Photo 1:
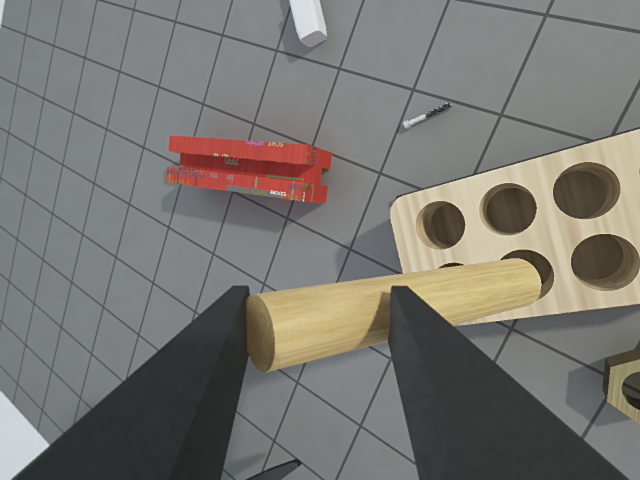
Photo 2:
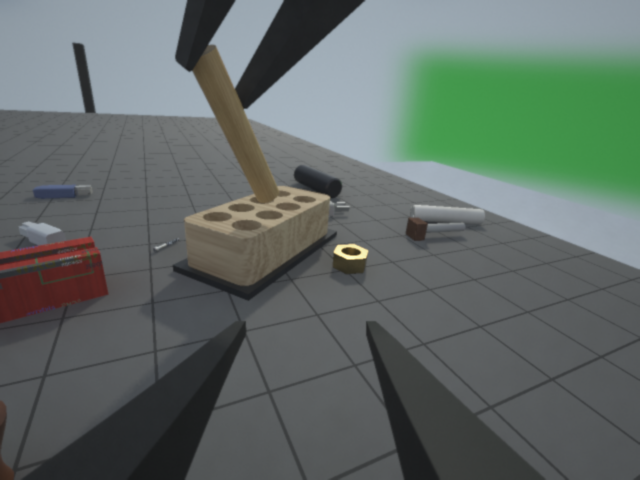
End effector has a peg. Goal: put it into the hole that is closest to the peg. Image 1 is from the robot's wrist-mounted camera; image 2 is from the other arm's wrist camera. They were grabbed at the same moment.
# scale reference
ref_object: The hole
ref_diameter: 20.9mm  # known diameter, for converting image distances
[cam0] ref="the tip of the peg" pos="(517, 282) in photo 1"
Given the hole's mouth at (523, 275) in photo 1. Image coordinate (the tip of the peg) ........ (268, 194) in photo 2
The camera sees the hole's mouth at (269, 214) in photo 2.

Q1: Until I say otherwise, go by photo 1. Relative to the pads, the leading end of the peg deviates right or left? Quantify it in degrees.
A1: Right, 57°

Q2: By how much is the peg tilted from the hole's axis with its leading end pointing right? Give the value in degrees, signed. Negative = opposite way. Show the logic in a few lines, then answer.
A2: Leading end at (517, 282)
50 mm back along its center line: (418, 301)
If it were straight, that would be at (510, 310)
The difference has a component of 95.7 px left
At about 3.87 px/mm, that's 95.7 / 3.87 = 24.7 mm
Its back end leans asin(24.7 / 50) = 30° that way, so its leading end points right
Answer: 30
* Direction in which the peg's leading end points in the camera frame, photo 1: [0.84, -0.06, 0.54]
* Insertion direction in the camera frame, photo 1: [0.46, -0.05, 0.89]
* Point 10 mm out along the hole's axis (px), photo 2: (269, 202)
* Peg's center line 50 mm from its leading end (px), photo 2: (240, 135)
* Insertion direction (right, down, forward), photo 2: [-0.07, 0.91, 0.40]
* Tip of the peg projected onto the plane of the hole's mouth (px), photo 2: (267, 215)
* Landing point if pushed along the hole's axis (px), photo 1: (518, 276)
